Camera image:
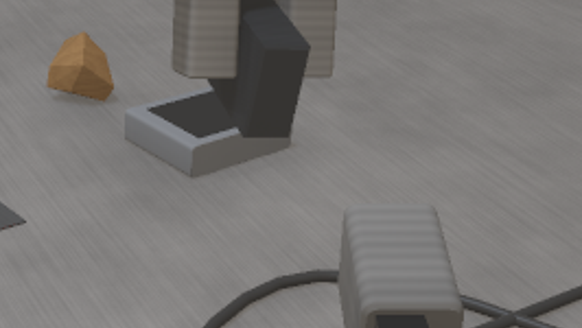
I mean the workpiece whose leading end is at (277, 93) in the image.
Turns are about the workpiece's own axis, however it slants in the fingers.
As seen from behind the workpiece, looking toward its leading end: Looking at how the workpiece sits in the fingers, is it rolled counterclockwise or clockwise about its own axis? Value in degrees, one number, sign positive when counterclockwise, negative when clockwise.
2.1
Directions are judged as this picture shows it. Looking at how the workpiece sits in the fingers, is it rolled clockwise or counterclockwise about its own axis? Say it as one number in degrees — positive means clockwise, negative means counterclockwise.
2.1
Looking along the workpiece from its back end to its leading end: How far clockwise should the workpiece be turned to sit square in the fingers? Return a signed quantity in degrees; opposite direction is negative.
2.1
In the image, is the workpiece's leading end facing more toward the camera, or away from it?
Toward
